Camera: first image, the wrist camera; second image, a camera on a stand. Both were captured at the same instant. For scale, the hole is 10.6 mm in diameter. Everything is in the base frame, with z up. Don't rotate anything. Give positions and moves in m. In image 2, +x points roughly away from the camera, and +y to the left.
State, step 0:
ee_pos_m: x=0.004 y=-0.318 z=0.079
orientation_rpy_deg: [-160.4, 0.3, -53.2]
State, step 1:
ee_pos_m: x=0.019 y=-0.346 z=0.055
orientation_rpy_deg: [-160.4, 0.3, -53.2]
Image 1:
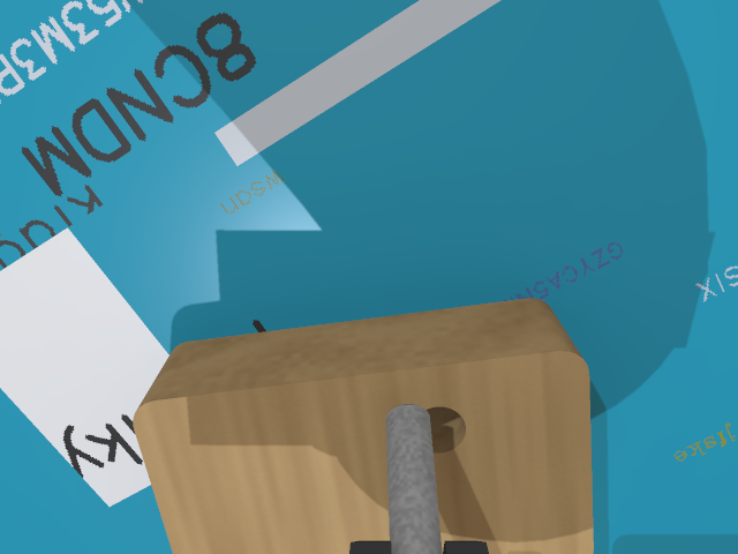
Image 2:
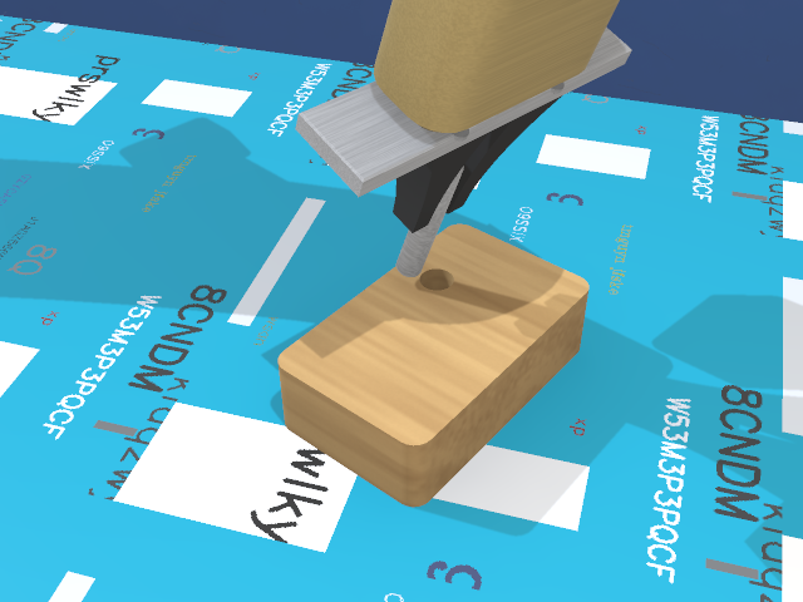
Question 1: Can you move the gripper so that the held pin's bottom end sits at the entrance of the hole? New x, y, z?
x=0.018 y=-0.355 z=0.051

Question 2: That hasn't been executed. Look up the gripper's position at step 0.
x=0.004 y=-0.318 z=0.079

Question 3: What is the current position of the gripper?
x=0.019 y=-0.346 z=0.055

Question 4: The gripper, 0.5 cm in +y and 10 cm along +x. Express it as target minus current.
x=0.100 y=0.005 z=0.000
